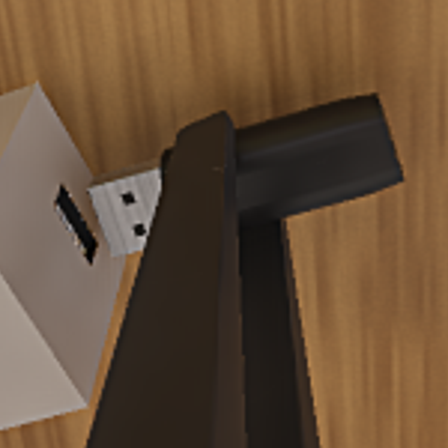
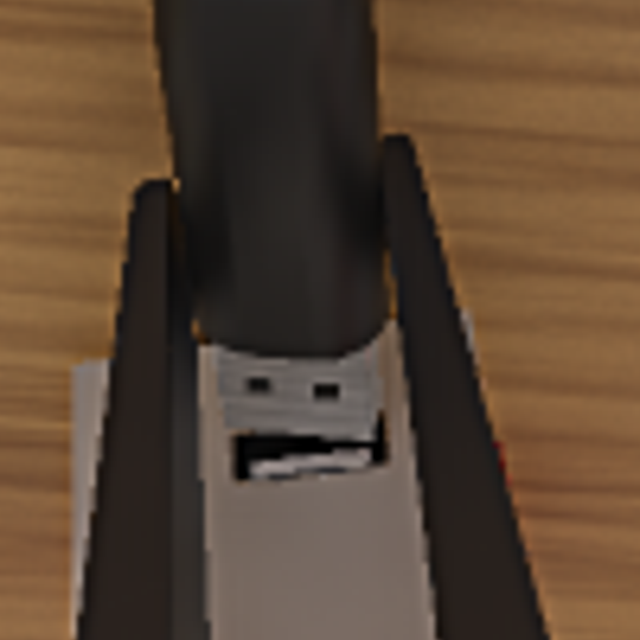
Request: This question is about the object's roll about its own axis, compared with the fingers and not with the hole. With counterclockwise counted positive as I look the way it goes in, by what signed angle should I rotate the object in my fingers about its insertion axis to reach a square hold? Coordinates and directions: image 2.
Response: 13°

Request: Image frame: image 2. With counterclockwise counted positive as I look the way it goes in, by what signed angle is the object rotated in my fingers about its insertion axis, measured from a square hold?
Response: -13°

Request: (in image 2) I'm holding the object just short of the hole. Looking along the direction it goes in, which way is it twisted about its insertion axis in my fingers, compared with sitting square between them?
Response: Clockwise

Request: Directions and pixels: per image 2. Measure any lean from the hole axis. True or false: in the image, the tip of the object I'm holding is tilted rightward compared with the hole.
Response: False

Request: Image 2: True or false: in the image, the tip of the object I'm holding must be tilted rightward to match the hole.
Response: True

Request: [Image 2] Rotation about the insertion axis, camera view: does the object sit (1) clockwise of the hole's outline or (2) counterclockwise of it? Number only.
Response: 1

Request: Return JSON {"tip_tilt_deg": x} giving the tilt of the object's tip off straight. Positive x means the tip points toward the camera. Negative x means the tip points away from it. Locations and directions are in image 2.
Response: {"tip_tilt_deg": 4}
